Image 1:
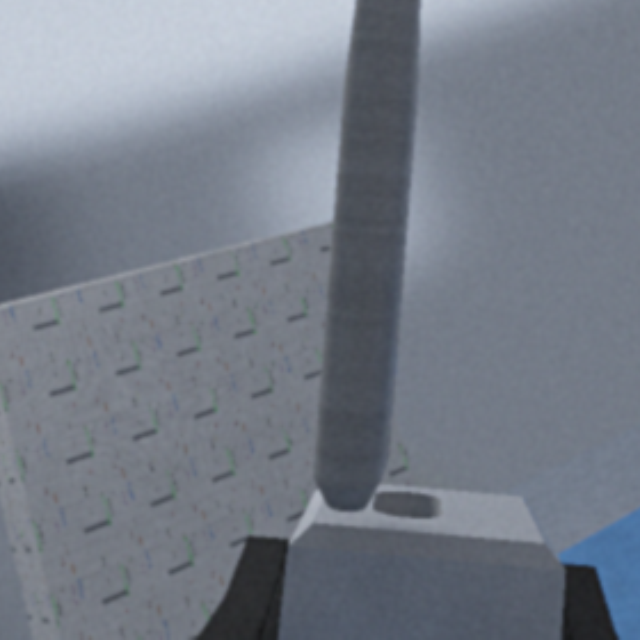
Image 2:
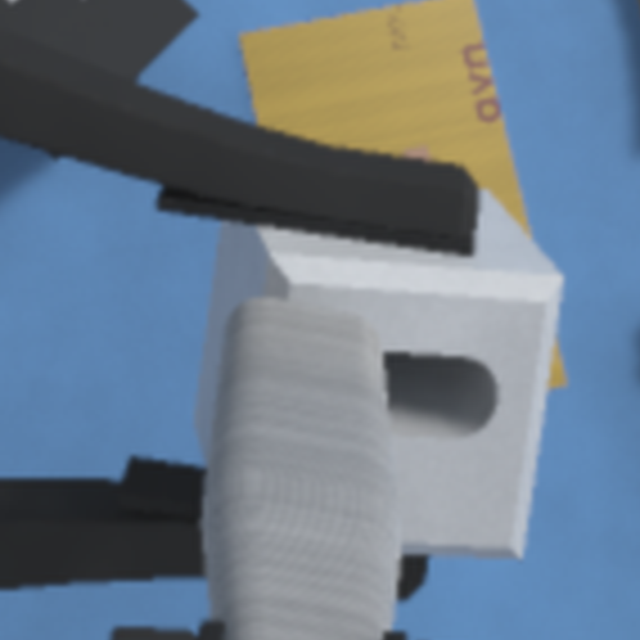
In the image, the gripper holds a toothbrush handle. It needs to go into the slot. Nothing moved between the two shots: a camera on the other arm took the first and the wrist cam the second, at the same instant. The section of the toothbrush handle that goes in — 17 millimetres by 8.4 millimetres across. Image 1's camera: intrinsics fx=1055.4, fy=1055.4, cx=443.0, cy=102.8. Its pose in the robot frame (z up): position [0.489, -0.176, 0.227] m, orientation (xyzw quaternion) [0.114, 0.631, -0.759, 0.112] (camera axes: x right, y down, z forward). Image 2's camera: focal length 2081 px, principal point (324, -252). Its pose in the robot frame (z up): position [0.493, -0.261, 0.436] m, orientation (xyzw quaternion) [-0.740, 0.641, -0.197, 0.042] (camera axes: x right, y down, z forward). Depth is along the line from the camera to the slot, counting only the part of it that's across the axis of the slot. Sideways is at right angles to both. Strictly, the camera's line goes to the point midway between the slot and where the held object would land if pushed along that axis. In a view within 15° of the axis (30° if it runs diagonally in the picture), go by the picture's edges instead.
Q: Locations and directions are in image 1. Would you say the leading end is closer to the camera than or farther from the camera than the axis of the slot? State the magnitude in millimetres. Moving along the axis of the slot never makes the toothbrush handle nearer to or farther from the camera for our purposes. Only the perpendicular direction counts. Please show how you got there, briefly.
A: Image 1: leading end at (349, 496), slot at (407, 504)
Image 2: leading end at (302, 330), slot at (420, 395)
Let g be the gap along the axis, d the offset away from image 1's camera, and s the offset to the right in image 1
s ≈ -7.6 mm
In image 1 it looks 0.2 mm out along the axis: 0.98 g + 0.19 d = 0.2
In image 2 it looks -7.5 mm across the axis (right is positive): 0.81 d - 0.59 s = -7.5
Solving: g = 3.1 mm, d = -14.8 mm
So: Closer, 14.8 mm
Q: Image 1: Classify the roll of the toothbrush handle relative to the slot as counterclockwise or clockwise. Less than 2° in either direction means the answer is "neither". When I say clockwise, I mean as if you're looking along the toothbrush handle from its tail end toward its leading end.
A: Clockwise
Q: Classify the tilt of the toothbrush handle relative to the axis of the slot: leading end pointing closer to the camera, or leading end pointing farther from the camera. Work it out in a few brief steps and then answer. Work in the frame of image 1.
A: If it were straight, the toothbrush handle would be seen about 79° from end-on
It's seen about 69° from end-on
Its tail end leans 79 - 69 = 10° closer to the camera, so its leading end points farther from the camera
So: Farther
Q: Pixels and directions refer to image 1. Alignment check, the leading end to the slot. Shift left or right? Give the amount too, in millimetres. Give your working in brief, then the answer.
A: Leading end at (349, 496), slot at (407, 504)
Gap along the axis ≈ 3.1 mm
Pushed straight in, it lands at (347, 523)
Its miss has a component of 58.6 px left
Scale that way ≈ 7.68 px/mm
Offset = 58.6 / 7.68 = 7.6 mm
So: Right, 7.6 mm
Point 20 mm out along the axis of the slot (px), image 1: (421, 355)
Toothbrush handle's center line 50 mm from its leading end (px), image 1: (381, 94)
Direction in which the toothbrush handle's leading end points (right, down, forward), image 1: [-0.08, 1.00, 0.00]
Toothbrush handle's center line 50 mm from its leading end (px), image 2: (301, 525)
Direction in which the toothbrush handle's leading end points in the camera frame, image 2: [-0.01, -0.05, 1.00]
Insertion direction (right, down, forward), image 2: [-0.18, -0.08, 0.98]
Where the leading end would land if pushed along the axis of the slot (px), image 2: (297, 320)
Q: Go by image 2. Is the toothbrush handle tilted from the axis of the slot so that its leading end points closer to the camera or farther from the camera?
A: Farther
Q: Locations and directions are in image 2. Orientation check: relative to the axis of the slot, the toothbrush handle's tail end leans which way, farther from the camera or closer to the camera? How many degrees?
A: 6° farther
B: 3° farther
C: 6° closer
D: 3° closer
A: C
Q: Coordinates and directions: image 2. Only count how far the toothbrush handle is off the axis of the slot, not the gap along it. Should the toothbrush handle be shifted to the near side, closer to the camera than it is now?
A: No
